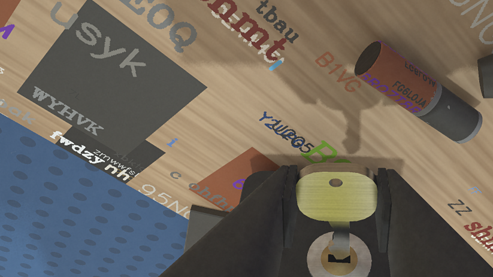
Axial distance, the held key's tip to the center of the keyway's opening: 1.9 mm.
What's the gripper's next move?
Tilt the held key's tail end 2.6° right, pivoting on its tip. Then push it straight in.
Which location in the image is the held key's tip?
(339, 256)
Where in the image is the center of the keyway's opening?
(339, 258)
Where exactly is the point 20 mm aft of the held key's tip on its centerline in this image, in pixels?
(338, 224)
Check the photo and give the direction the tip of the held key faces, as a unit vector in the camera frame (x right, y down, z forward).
[0.08, 0.72, 0.69]
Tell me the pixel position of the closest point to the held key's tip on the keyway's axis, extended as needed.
(339, 256)
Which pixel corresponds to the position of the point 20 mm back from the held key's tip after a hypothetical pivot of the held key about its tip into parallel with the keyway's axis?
(340, 225)
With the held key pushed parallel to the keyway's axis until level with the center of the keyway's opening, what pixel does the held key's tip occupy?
(339, 258)
